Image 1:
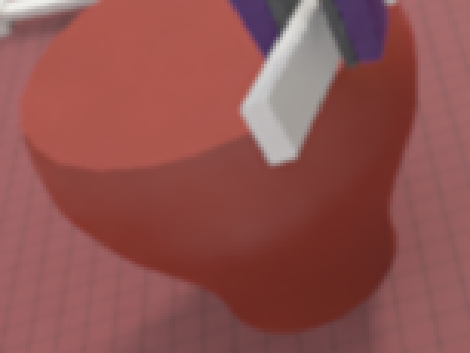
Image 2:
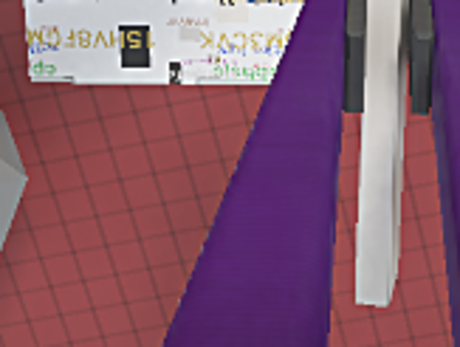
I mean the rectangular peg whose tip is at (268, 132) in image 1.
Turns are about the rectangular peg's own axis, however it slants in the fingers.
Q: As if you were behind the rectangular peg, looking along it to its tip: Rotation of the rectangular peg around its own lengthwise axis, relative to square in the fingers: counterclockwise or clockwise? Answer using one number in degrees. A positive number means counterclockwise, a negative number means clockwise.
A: -9

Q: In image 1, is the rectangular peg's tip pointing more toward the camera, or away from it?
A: Toward

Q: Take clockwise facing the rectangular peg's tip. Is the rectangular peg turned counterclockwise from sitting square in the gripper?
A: Yes

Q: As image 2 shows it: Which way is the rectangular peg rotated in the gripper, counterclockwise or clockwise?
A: Clockwise
